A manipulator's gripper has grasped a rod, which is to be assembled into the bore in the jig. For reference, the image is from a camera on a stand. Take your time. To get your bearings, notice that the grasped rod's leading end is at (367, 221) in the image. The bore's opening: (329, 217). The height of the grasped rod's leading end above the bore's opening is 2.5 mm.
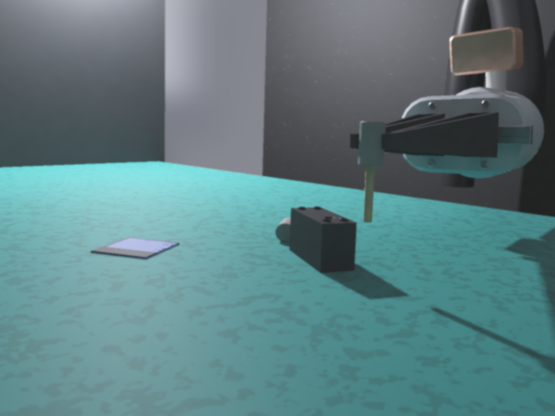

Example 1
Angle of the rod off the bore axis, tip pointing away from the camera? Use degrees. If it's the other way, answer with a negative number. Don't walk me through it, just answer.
0

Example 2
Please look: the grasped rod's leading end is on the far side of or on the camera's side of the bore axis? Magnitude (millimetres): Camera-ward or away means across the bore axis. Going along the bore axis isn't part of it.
Can't tell exactly from this view: probably between 23.0 mm to the camera's side and 11.0 mm to the camera's side. I'd look again from closer, or from another side.
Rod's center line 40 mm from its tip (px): (372, 135)
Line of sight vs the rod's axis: 79 degrees
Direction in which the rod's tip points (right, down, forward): [-0.03, 0.99, 0.13]
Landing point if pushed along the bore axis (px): (367, 227)
